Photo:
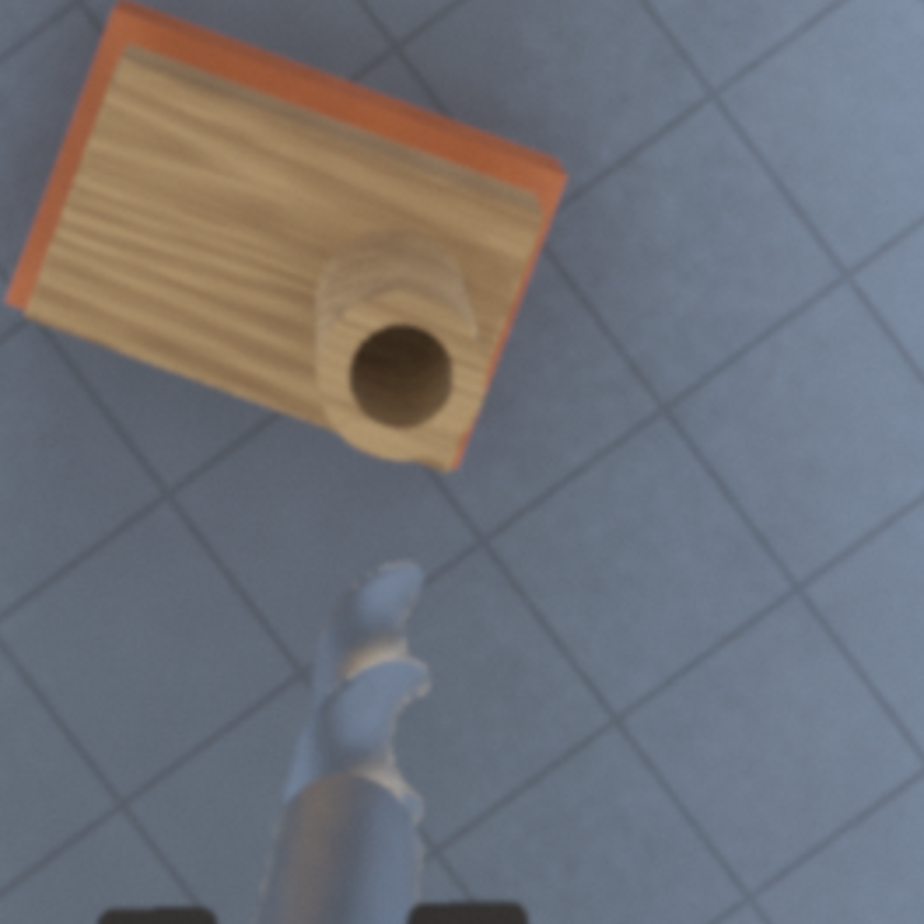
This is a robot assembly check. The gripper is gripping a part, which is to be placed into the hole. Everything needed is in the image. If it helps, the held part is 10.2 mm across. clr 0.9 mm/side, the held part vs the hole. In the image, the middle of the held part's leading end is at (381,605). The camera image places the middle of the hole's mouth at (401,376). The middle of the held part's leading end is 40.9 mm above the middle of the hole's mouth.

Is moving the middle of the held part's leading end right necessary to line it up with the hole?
Yes
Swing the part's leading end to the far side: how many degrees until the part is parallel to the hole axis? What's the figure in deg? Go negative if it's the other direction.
-7
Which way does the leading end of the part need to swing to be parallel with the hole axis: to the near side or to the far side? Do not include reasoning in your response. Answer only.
Near side
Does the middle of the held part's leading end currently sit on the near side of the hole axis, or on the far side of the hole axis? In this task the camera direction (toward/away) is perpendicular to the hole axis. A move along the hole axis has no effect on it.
Far side
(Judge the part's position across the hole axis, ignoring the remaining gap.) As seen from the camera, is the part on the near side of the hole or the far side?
far
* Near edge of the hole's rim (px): (395,324)
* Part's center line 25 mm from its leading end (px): (367,704)
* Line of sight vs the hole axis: 18 deg
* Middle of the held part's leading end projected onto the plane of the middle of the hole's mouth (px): (369,447)
